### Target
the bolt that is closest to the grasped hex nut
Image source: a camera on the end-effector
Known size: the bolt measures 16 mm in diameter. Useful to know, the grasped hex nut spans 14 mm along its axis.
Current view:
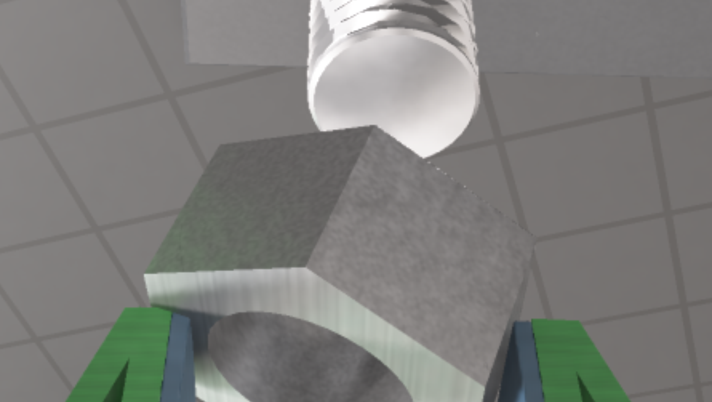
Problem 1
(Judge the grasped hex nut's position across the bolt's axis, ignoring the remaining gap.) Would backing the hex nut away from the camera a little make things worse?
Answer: Yes

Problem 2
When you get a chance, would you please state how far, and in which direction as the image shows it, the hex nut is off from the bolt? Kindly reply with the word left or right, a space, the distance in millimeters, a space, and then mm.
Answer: left 2 mm

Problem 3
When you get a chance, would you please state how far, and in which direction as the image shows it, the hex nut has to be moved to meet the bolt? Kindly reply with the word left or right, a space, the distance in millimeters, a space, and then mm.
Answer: right 2 mm

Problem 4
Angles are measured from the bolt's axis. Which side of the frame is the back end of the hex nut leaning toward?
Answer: Left

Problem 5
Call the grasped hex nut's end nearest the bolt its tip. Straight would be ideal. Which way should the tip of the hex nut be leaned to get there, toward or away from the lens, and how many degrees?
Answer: Away from the lens, 8.0°

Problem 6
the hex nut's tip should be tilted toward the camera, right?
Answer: no

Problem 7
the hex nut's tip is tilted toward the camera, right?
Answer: yes
